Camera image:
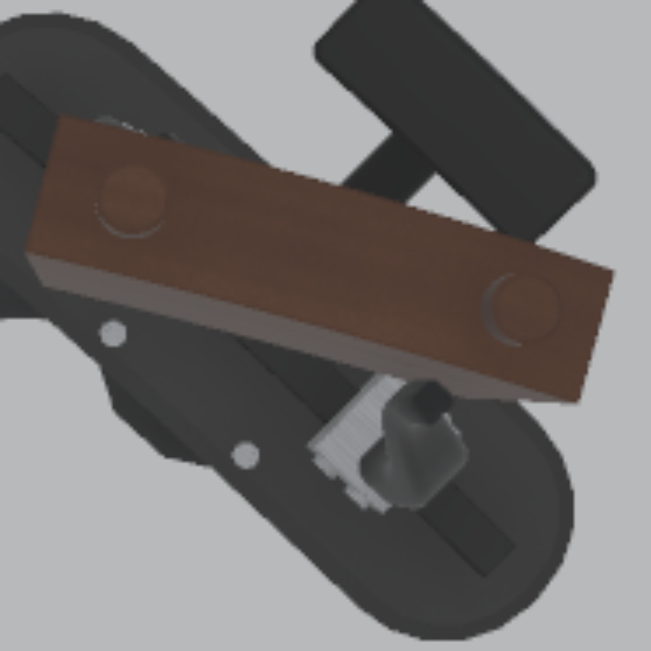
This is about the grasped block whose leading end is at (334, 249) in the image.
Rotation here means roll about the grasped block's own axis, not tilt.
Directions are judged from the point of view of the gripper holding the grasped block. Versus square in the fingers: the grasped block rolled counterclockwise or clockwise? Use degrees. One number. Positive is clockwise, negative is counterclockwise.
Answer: 29

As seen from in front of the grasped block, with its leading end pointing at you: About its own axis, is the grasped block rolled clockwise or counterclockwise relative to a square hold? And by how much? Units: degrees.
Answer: 29 degrees counterclockwise
